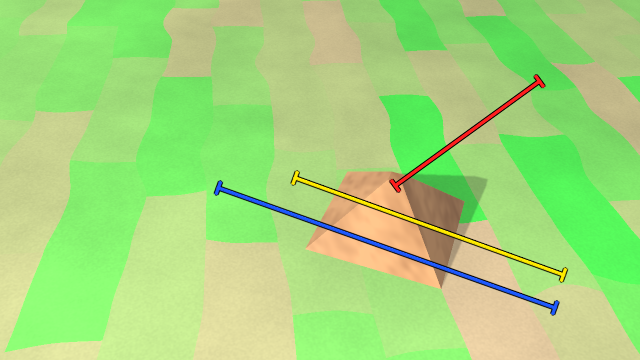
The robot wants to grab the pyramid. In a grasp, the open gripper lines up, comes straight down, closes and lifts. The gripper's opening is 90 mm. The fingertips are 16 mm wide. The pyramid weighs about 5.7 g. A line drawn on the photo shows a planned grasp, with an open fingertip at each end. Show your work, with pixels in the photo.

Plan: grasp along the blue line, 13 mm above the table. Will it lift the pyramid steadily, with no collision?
Open fingertips: [218, 187] and [554, 307]
Way in: clear.
Between the pads: nothing. They close 8 mm short of it.
Answer: No
